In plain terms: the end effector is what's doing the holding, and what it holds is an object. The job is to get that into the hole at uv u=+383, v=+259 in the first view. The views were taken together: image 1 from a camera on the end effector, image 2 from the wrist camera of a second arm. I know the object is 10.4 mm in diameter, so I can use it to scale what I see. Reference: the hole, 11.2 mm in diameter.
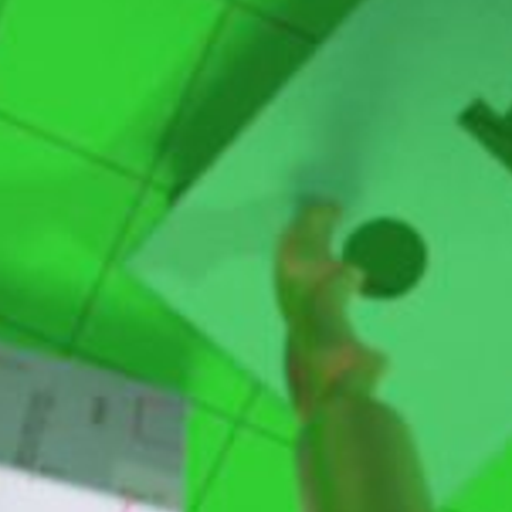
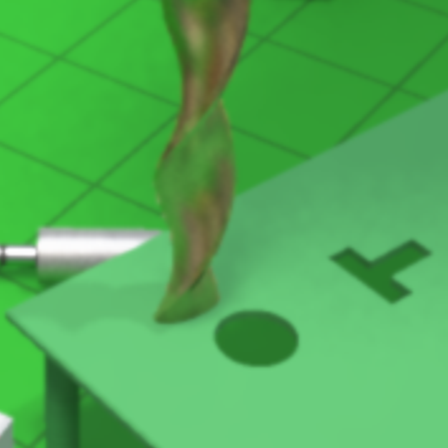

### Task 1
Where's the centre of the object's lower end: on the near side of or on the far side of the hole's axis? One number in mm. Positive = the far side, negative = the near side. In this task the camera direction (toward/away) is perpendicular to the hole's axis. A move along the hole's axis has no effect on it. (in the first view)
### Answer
-6.7

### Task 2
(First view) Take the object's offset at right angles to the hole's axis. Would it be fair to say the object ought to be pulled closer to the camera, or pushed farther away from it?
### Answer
pushed
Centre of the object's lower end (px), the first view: [308, 229]
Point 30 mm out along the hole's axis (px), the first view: [413, 343]
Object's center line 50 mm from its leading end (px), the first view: [339, 379]
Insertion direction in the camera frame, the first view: [-0.01, -0.37, 0.93]
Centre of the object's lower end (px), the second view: [186, 307]
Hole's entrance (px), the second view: [256, 337]
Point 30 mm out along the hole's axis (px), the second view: [275, 152]
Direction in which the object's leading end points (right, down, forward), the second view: [0.00, 0.73, 0.68]
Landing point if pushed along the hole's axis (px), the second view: [186, 308]
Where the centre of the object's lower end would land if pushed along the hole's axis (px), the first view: [307, 228]

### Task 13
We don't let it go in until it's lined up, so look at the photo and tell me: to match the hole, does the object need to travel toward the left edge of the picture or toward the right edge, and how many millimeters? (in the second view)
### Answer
Toward the right edge, 9.5 mm

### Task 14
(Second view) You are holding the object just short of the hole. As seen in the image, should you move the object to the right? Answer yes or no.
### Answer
Yes
